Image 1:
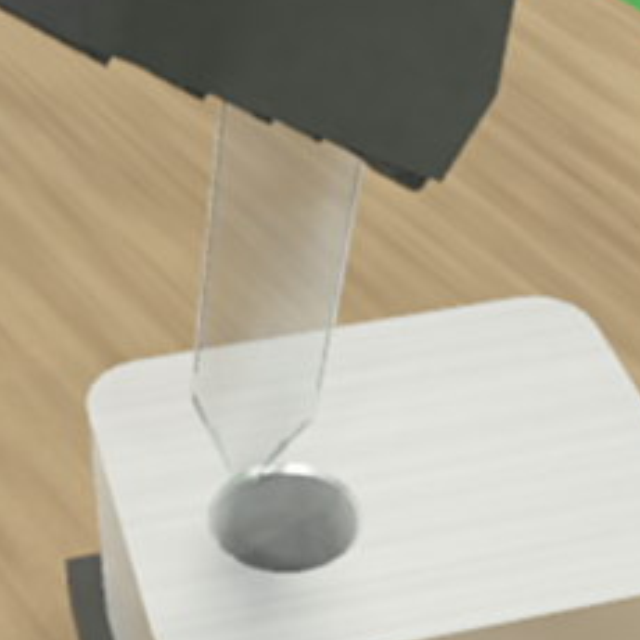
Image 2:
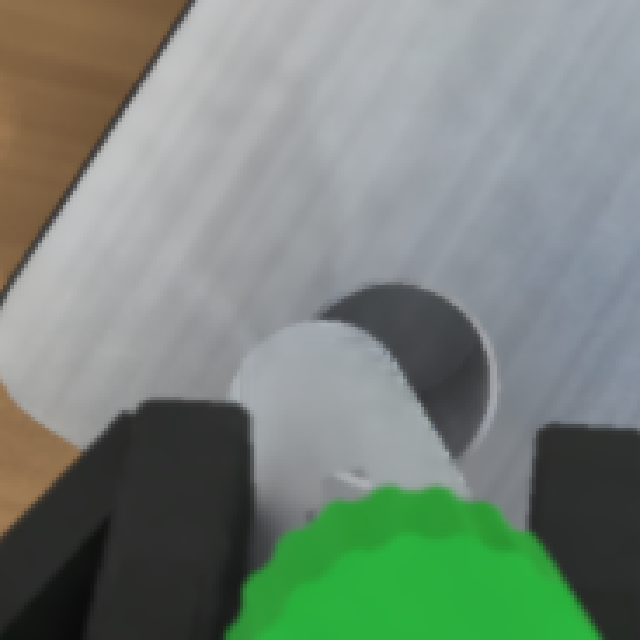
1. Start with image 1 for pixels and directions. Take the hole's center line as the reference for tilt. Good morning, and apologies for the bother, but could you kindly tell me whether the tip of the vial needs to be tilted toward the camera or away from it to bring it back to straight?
Toward

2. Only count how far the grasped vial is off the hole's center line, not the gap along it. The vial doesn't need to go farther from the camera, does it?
No, it doesn't.

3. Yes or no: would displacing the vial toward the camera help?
Yes

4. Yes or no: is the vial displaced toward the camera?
No

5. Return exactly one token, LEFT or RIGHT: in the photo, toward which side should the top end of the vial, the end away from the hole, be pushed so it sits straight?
LEFT

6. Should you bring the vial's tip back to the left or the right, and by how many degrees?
The right, 6°

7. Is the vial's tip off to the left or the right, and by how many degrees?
The left, 6°

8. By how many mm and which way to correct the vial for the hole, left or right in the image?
3.7 mm right
